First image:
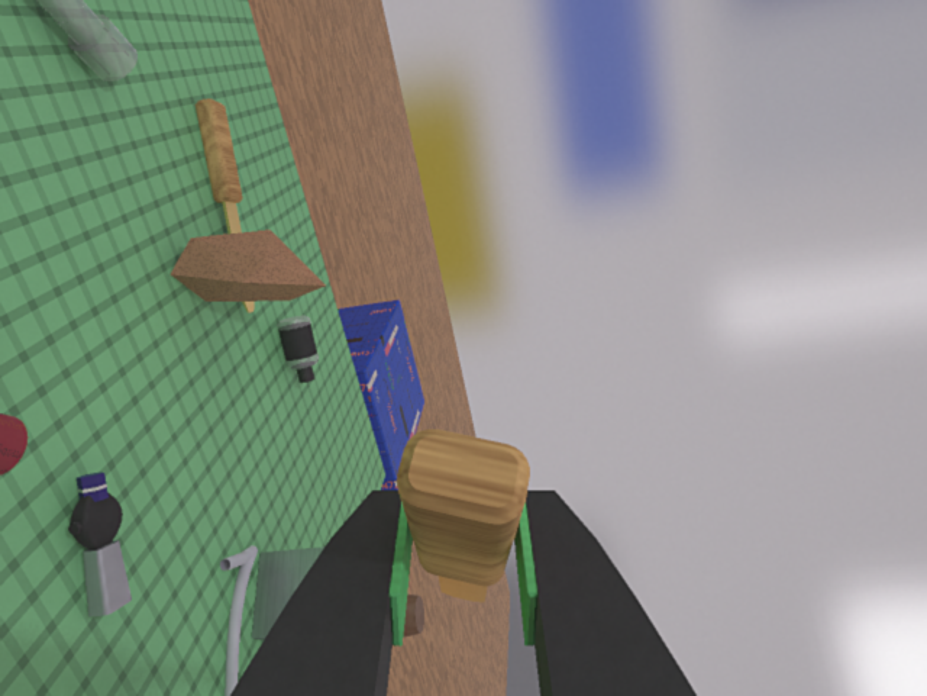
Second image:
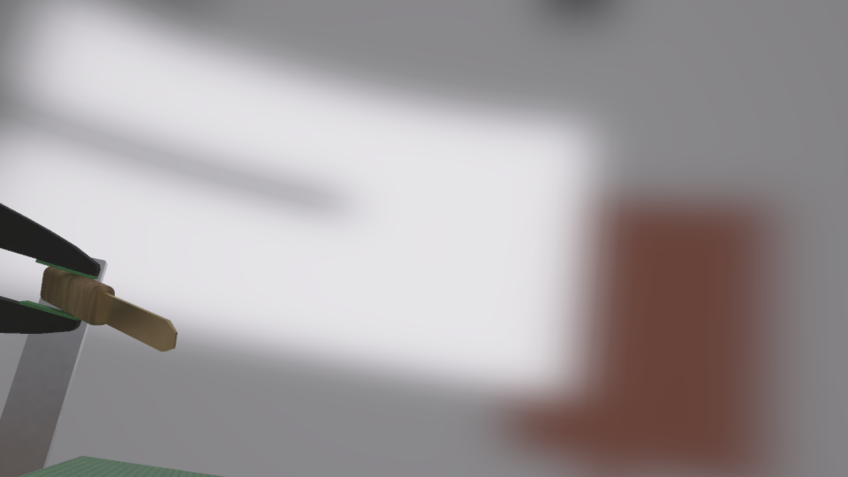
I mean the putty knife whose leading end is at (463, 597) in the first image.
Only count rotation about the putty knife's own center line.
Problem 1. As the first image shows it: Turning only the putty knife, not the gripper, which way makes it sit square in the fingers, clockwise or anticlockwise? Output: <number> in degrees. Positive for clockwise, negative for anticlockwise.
-13
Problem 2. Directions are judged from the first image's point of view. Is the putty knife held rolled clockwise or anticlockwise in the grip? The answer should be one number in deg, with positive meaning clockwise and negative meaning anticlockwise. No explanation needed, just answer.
13
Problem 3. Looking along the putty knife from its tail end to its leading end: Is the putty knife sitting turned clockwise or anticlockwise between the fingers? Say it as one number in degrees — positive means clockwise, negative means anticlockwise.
13
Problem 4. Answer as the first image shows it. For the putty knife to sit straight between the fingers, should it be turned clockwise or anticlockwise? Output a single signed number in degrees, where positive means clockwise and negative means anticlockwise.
-13
